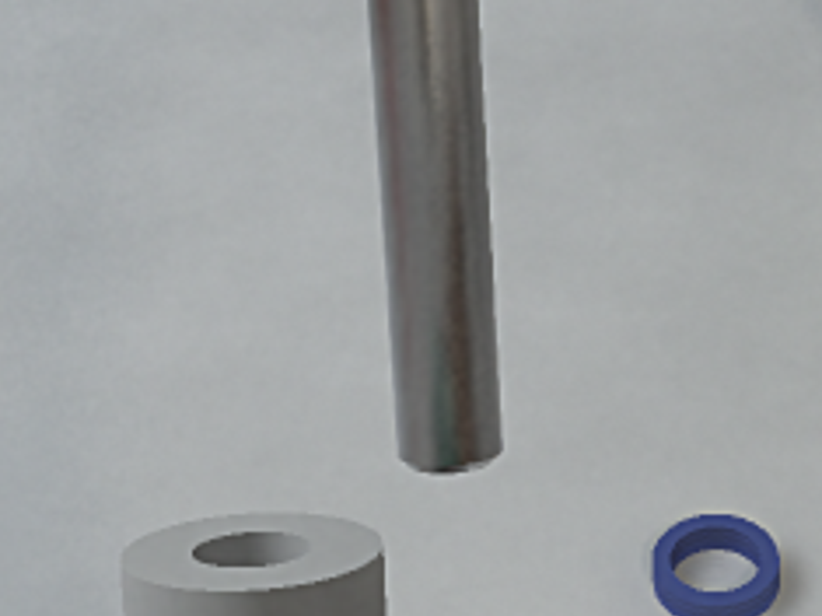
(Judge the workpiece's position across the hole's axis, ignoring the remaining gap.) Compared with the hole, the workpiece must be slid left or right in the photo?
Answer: Left
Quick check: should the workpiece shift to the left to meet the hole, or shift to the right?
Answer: It should shift to the left.
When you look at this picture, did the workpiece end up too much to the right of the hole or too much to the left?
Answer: right
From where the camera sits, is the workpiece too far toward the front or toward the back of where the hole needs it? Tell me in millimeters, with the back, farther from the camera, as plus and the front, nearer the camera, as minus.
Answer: -2 mm
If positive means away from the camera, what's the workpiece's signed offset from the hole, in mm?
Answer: -2 mm
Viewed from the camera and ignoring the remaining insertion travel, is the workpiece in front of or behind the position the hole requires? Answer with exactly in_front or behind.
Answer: in_front
